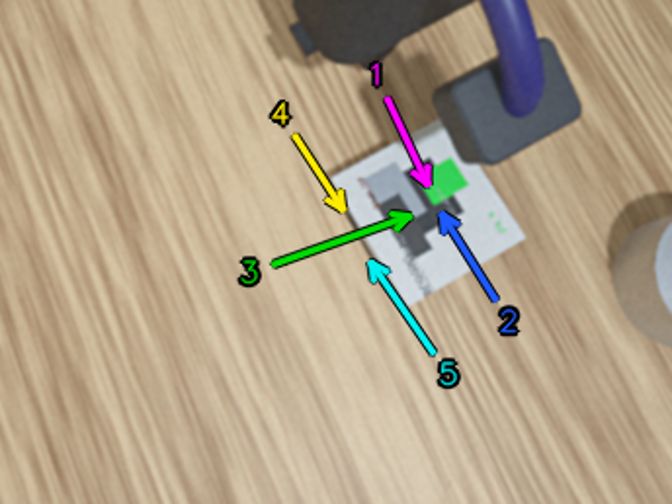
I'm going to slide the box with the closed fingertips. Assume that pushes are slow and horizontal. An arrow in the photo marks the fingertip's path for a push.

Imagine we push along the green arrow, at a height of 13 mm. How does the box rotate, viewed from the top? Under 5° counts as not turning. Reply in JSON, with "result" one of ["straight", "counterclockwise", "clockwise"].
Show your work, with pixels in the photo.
The push goes from (274, 264) to (409, 216).
In the photo, it goes mostly right.
The center of mass is at (423, 212).
The push's line passes through the center of mass.
Pushing right, through the center of mass, slides it with almost no turn.
Answer: {"result": "straight"}
